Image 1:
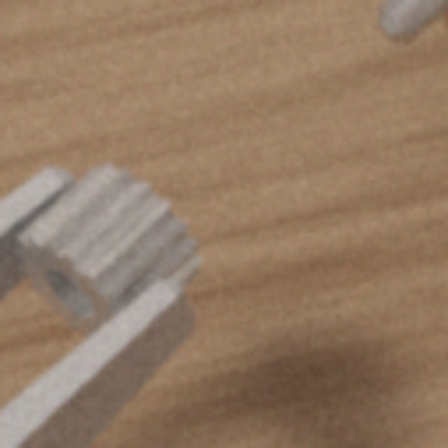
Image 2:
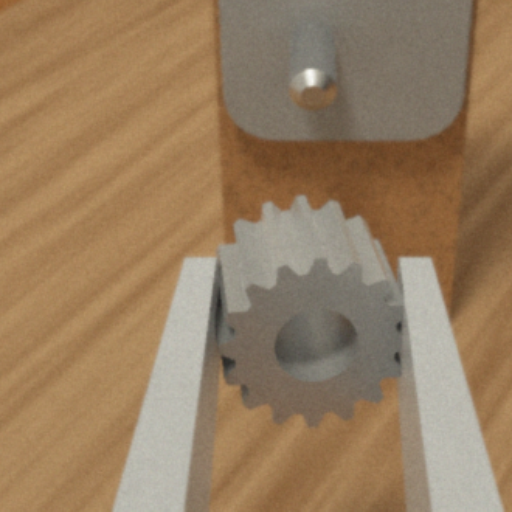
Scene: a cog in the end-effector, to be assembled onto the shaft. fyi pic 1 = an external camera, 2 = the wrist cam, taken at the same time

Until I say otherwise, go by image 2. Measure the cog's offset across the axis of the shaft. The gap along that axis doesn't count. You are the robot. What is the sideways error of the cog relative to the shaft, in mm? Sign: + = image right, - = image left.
-2.0 mm

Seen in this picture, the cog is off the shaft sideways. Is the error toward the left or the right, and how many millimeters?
Toward the left, 2.0 mm

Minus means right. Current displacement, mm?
2.0 mm

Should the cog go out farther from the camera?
Yes

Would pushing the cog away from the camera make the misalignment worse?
No

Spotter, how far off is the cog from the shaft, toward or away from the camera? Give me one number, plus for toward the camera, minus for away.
+1.9 mm

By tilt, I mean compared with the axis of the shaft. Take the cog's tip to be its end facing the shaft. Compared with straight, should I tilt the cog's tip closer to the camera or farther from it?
Closer to the camera.

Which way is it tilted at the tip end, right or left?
left

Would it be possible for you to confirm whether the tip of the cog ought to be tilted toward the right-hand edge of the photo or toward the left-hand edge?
It ought to be tilted toward the right-hand edge.
